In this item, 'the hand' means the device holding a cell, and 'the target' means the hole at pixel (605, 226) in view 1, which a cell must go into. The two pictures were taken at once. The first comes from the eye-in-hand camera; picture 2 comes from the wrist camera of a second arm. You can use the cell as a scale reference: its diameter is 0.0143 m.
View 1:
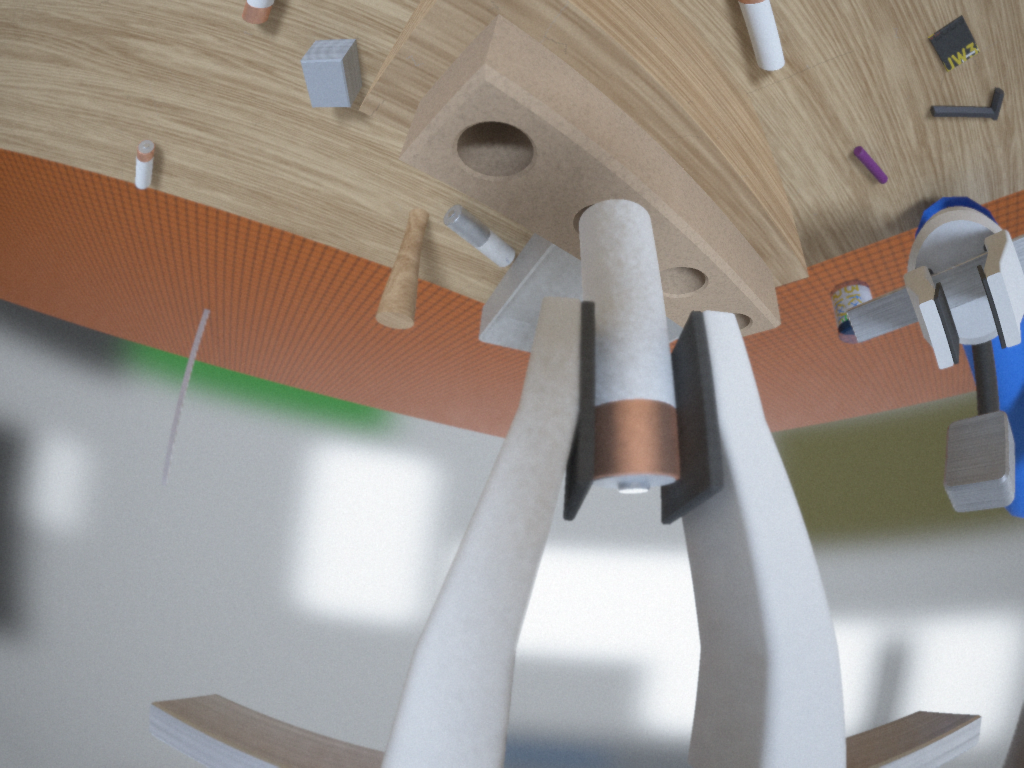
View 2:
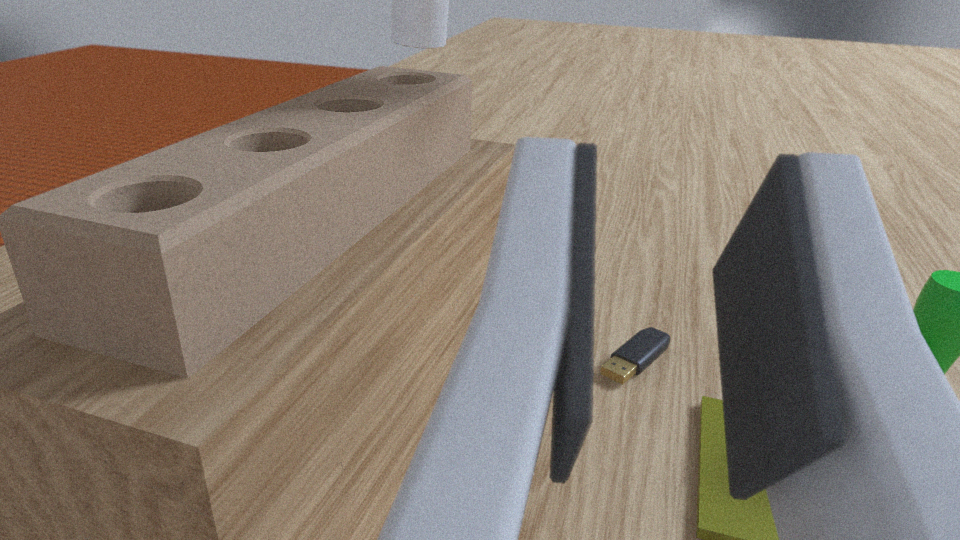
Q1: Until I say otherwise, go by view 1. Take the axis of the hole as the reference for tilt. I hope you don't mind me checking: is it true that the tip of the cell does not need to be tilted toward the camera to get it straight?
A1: No
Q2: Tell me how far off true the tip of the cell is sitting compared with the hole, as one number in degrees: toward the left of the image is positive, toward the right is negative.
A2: 4°
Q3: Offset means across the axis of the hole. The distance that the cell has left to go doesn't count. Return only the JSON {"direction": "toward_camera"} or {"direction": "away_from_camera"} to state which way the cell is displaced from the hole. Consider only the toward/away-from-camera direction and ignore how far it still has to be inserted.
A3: {"direction": "toward_camera"}
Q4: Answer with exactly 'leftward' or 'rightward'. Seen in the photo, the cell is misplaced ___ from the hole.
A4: rightward
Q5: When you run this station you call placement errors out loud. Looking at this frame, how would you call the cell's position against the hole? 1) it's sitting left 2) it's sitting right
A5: 2
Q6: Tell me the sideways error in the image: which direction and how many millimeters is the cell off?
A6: Right, 2 mm
